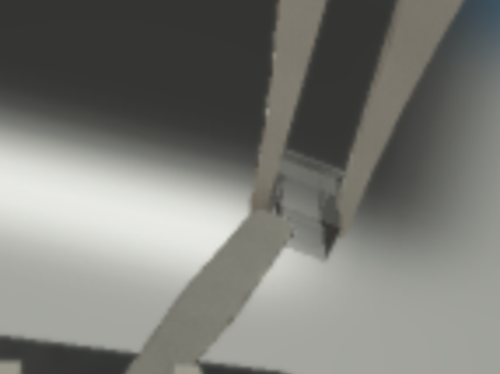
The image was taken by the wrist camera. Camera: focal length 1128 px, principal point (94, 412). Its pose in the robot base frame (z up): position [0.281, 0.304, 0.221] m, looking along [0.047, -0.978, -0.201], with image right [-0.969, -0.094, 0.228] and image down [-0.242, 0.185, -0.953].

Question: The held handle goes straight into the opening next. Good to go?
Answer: Not yet. Swing the held handle's tail end 10 degrees right and 4 degrees to the far side, pivoting on its leading end. Shift the held handle 5 mm right and 6 mm to the far side. Then push it straight in.
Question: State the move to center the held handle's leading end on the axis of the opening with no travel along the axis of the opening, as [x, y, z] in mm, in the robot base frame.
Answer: [-6.3, -1.3, -4.1]
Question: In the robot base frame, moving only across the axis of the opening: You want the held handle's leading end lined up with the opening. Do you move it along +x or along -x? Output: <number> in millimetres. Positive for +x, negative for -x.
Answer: -6
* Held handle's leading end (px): (275, 218)
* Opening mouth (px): (301, 232)
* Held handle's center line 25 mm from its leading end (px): (249, 252)
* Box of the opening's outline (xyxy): [275, 216, 326, 248]
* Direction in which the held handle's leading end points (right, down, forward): [0.32, -0.39, 0.86]
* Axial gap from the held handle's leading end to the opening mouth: 8 mm
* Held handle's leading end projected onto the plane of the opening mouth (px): (276, 206)
